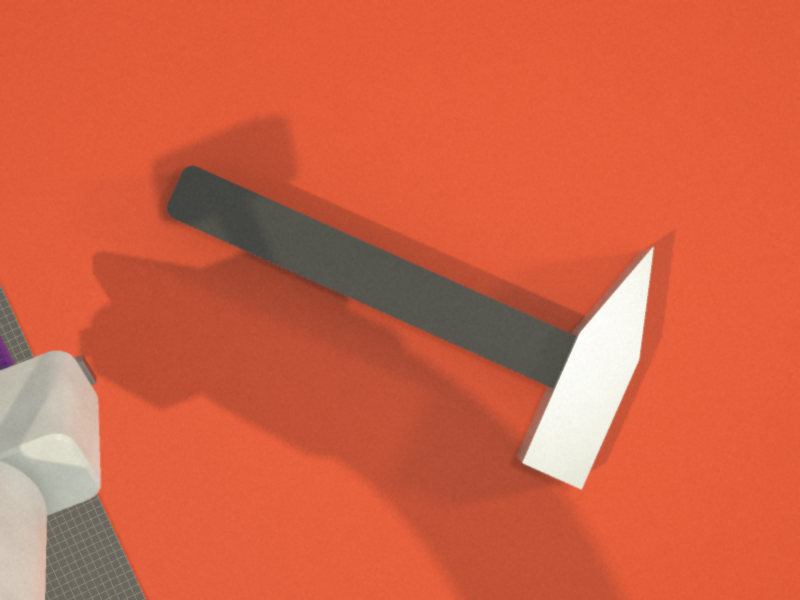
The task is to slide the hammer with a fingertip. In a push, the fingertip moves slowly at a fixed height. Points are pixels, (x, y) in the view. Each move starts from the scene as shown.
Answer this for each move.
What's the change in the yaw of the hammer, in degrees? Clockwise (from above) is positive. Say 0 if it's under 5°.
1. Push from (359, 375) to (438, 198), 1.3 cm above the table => 34
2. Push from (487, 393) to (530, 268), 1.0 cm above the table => 46
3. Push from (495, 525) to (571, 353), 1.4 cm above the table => 0
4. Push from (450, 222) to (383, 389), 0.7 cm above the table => -46
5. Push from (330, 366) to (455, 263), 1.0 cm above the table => 25
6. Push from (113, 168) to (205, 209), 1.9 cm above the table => 0
